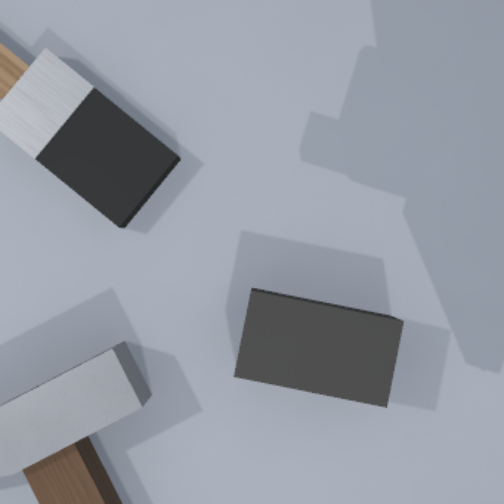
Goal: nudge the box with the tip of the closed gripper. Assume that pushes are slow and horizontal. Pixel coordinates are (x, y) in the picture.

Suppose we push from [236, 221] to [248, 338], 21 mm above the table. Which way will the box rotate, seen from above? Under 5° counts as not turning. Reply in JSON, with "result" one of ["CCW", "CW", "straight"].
{"result": "CCW"}

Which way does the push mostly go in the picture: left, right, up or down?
down
